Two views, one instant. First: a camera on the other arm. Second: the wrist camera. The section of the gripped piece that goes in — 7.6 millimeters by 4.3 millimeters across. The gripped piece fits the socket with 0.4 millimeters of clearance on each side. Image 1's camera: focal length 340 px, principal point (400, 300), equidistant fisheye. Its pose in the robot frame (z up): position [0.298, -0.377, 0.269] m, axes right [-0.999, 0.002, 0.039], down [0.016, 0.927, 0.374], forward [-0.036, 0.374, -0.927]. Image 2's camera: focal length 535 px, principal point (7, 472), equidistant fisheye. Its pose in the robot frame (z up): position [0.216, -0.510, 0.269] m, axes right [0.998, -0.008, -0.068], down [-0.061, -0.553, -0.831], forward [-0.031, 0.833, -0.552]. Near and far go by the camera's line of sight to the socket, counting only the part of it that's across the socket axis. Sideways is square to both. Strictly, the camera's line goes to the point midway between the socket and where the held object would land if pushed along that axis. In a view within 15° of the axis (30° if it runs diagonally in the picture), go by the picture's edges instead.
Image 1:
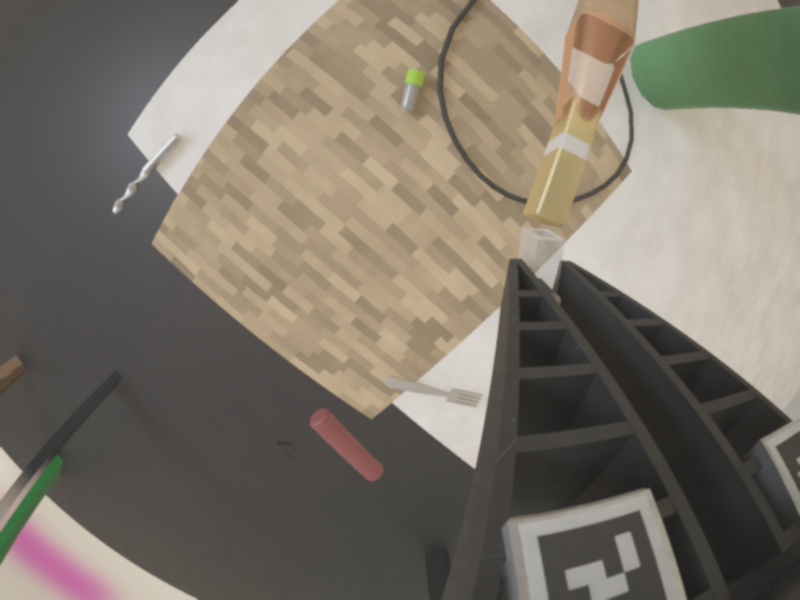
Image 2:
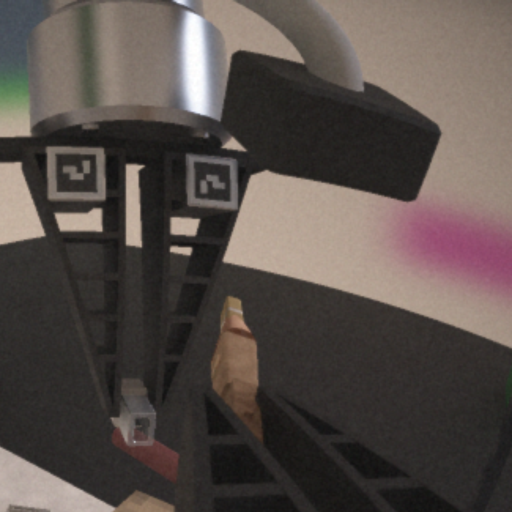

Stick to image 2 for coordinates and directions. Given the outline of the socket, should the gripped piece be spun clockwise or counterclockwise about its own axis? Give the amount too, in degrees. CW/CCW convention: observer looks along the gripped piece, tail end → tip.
counterclockwise, 9.3 degrees
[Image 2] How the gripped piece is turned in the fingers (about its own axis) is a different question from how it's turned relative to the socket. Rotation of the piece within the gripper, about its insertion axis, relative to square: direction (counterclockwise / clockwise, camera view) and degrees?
clockwise, 7.8°
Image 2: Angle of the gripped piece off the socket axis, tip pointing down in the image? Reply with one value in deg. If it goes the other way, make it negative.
-8.6
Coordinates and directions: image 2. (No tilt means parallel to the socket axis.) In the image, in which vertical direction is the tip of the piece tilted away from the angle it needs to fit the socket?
Up
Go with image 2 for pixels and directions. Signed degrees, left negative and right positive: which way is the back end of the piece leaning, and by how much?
-19.6°
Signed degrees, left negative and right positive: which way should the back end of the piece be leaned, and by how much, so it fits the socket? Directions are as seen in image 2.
+19.6°
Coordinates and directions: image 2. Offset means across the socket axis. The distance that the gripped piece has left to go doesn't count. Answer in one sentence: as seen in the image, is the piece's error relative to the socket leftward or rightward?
Its error is rightward.
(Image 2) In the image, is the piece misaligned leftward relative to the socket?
No
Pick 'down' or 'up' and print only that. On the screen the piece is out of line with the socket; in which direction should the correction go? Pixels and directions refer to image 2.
down
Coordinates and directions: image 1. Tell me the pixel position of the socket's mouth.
(543, 233)
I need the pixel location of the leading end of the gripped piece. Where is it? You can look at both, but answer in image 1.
(541, 220)
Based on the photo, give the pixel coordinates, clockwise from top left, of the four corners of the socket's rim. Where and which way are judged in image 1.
(529, 229), (545, 230), (557, 237), (540, 236)
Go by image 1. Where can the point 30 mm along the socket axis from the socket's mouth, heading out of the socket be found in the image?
(551, 124)
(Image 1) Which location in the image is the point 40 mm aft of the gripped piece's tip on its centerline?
(606, 3)
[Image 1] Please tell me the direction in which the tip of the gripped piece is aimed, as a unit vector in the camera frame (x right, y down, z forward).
[-0.34, 0.90, 0.26]
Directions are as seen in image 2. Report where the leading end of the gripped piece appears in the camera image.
(230, 309)
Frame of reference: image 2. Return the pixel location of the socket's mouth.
(141, 430)
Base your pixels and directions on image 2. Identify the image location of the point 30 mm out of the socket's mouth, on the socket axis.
(165, 478)
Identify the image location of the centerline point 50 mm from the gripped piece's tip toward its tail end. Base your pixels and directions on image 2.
(235, 394)
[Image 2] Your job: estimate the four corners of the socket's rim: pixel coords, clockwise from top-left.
(135, 418), (150, 418), (147, 441), (133, 441)
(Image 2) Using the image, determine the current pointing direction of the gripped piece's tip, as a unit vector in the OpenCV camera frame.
[0.33, -0.61, 0.72]
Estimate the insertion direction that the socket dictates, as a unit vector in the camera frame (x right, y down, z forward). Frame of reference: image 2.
[0.00, -0.51, 0.86]
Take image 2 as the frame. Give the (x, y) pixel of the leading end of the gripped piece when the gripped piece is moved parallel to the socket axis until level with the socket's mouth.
(215, 299)
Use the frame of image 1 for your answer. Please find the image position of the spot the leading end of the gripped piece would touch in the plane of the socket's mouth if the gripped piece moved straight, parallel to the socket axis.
(530, 299)
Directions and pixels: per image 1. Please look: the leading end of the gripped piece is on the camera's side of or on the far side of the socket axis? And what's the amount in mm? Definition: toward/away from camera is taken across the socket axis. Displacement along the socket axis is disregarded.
camera's side, 48.5 mm
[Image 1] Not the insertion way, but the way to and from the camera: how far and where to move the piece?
48.5 mm farther from the camera
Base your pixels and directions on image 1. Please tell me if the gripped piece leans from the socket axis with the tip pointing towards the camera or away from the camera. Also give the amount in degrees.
towards, 16.0 degrees
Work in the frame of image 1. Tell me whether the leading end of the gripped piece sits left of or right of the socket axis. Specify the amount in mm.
left, 0.5 mm
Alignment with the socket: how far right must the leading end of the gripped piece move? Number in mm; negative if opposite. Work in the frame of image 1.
0.5
